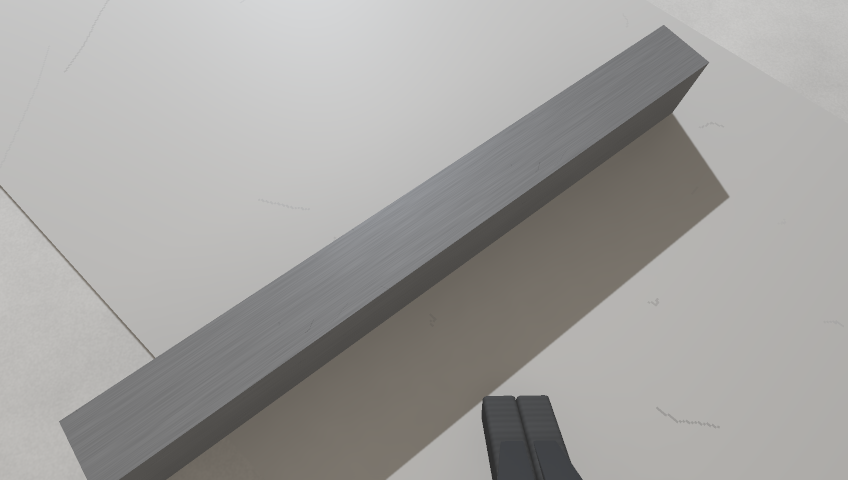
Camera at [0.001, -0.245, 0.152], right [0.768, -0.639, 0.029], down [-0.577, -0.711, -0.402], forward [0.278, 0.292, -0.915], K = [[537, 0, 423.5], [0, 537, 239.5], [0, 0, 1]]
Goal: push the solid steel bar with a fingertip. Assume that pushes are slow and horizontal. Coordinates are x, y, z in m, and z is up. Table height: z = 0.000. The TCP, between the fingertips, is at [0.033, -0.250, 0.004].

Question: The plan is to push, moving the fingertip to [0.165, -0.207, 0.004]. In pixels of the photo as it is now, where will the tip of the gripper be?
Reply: [697, 66]

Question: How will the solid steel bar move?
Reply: It slides along with almost no turn.

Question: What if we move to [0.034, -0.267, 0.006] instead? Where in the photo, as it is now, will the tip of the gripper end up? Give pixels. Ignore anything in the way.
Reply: [564, 458]

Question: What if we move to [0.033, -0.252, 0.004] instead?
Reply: [520, 413]

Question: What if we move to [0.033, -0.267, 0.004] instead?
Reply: [560, 459]
